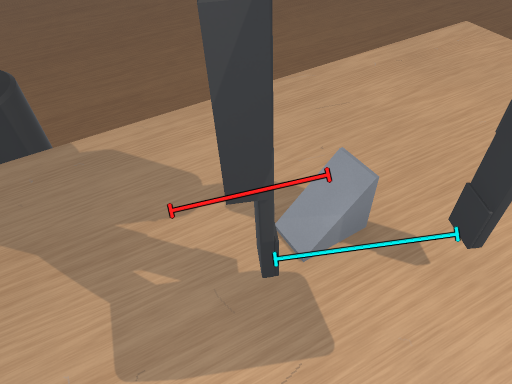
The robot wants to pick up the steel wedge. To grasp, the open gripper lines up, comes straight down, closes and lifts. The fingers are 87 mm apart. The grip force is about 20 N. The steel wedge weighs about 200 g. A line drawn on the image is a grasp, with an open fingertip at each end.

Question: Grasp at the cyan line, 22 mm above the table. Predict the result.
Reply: The fingers miss it, and close on air.
